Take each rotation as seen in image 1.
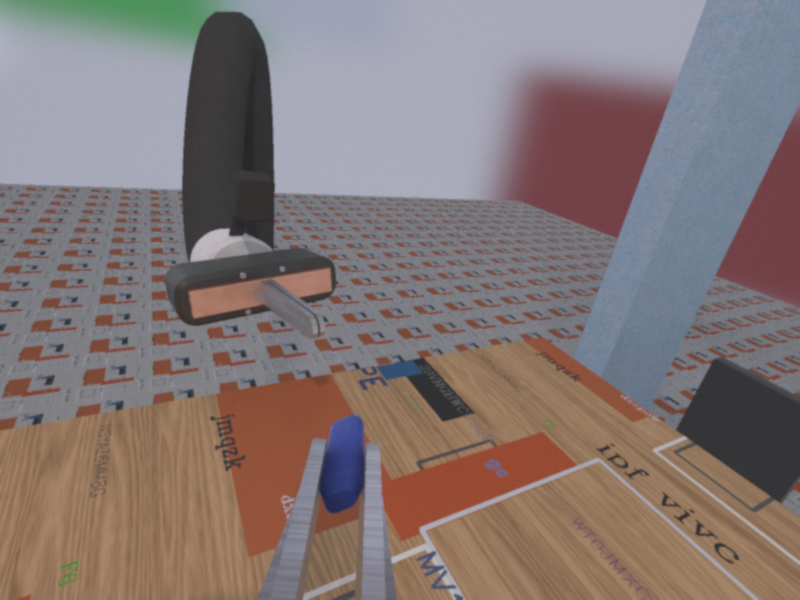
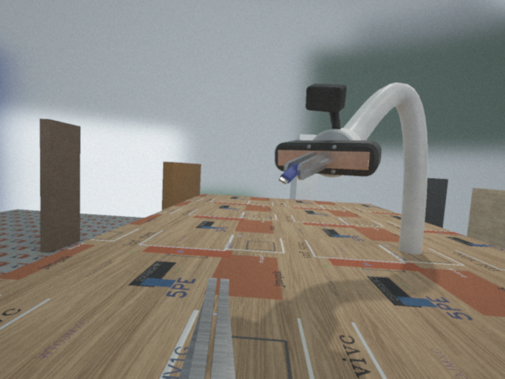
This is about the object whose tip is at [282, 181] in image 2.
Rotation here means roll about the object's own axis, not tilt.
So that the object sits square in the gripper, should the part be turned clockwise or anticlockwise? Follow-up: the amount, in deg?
29 deg clockwise
